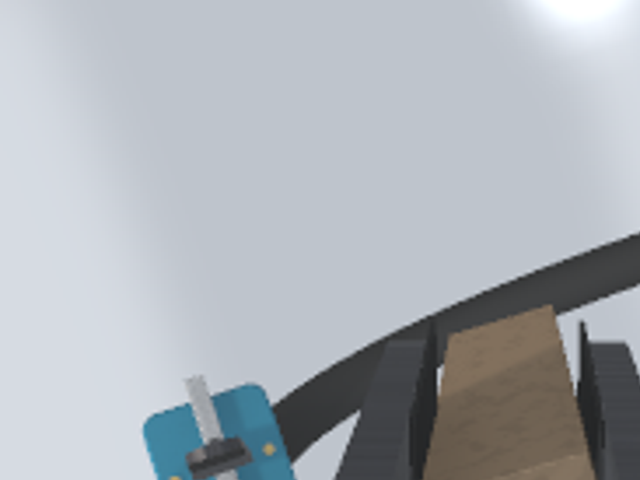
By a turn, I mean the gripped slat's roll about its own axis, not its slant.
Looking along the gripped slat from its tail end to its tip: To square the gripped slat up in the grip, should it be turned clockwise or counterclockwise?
clockwise
